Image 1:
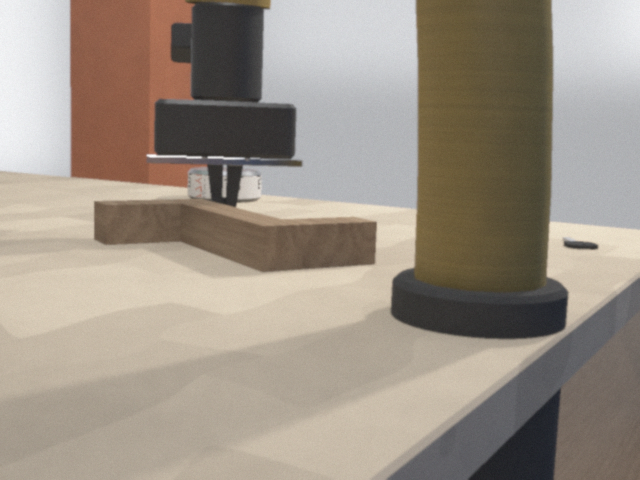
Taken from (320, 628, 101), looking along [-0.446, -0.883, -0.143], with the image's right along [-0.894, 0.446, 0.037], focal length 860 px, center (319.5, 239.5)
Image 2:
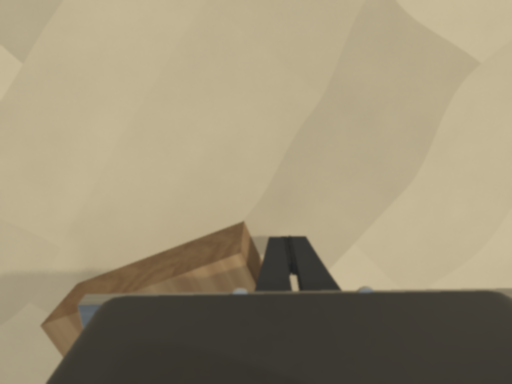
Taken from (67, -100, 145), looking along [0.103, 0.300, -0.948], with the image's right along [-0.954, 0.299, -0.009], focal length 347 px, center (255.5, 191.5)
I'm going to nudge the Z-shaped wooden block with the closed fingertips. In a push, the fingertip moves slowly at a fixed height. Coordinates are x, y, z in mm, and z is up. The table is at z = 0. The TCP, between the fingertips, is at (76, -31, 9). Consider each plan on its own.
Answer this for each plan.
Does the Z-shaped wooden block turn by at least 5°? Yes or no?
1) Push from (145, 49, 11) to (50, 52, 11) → Yes
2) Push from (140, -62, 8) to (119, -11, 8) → No
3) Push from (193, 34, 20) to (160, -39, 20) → Yes
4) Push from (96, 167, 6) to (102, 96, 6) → No
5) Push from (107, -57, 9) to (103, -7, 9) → No
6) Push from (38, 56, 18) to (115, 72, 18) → Yes
